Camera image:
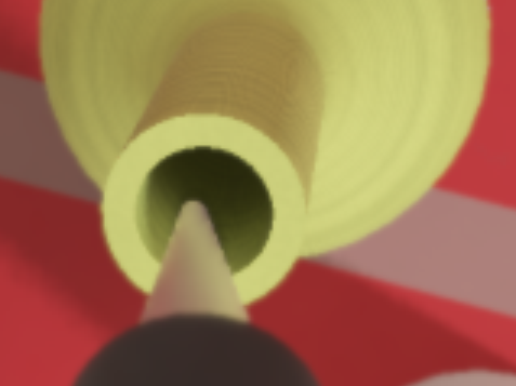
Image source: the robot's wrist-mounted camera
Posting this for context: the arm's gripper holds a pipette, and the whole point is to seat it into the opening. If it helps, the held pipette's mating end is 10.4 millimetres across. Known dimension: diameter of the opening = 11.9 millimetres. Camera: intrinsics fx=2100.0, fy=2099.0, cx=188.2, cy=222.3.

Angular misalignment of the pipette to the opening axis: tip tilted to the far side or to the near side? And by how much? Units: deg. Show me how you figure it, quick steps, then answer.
If it were straight, the pipette would be seen about 16° from end-on
It's seen about 14° from end-on
Its back end leans 16 - 14 = 2° to the near side, so its tip points to the far side
Final answer: 2° to the far side
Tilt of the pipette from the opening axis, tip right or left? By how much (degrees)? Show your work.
Tip at (193, 213)
30 mm back along its center line: (194, 327)
If it were straight, that would be at (151, 331)
The difference has a component of 39.5 px right
At about 15.23 px/mm, that's 39.5 / 15.23 = 2.6 mm
Its back end leans asin(2.6 / 30) = 5° that way, so its tip points left
Final answer: 5° left
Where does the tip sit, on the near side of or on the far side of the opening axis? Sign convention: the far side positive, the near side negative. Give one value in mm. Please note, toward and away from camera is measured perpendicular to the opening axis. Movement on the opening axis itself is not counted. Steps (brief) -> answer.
Tip at (193, 213), opening at (204, 214)
Gap along the axis ≈ 12.1 mm
Pushed straight in, it lands at (206, 176)
Its miss has a component of 36.0 px to the near side
Scale that way ≈ 11.32 px/mm
Offset = 36.0 / 11.32 = 3.2 mm
Final answer: -3.2
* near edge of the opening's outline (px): (226, 150)
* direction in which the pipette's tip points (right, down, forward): [0.00, -0.25, 0.97]
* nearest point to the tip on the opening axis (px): (190, 253)
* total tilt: 5°
